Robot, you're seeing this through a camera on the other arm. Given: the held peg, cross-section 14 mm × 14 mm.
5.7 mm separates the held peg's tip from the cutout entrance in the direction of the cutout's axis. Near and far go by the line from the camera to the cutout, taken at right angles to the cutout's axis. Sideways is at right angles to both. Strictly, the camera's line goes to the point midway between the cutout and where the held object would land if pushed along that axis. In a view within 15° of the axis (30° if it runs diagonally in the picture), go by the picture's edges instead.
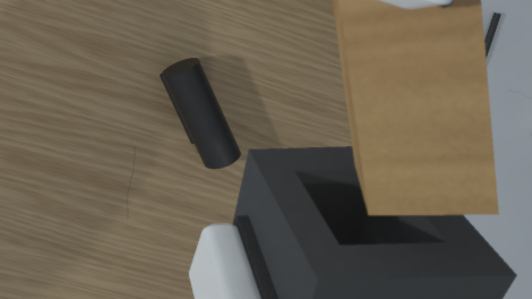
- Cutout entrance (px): (364, 203)
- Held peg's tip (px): (418, 187)
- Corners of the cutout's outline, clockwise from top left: (294, 170), (386, 167), (447, 242), (339, 245)
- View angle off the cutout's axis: 50°
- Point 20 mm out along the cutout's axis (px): (405, 94)
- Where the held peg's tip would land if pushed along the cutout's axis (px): (406, 216)
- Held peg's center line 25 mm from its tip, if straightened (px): (485, 31)
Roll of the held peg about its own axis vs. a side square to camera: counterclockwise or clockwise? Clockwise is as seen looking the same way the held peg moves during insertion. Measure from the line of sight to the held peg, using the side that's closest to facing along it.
Counterclockwise
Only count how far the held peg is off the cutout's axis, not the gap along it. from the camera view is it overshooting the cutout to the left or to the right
to the right
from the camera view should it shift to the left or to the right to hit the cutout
to the left
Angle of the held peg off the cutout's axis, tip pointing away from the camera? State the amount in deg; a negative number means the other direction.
-5
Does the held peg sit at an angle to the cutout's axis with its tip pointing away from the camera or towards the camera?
Towards
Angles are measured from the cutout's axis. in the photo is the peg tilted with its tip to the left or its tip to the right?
right
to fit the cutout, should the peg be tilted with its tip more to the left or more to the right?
left
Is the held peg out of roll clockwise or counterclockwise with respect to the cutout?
Clockwise
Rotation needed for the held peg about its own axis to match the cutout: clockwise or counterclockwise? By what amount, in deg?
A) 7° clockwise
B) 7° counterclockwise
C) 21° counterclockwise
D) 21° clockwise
C
